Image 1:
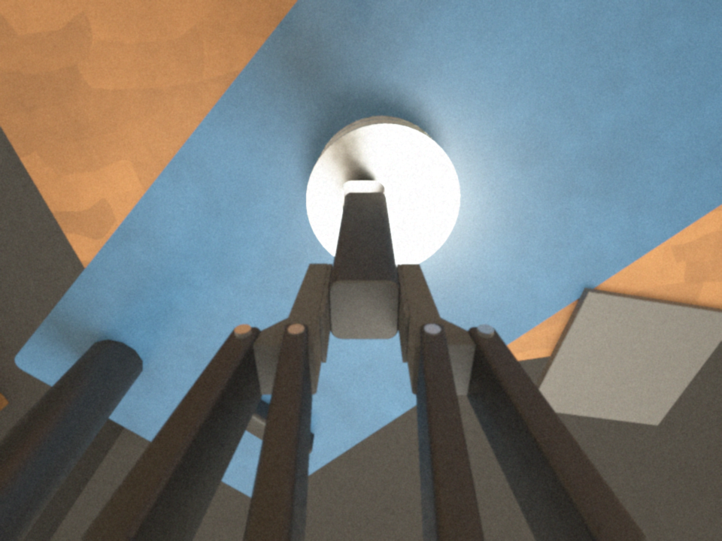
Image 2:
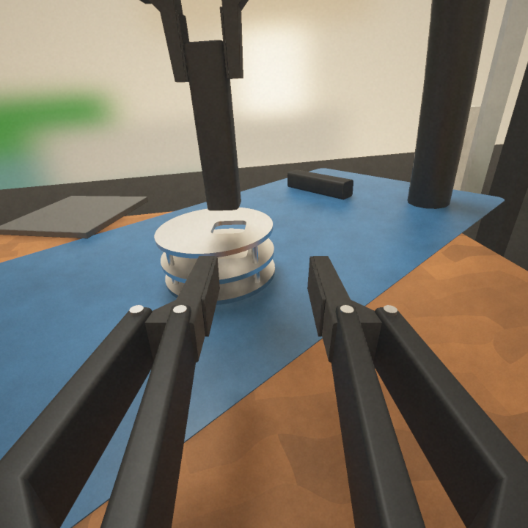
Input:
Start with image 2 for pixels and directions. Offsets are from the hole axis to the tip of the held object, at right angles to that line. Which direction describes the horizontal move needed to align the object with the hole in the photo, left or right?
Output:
Right
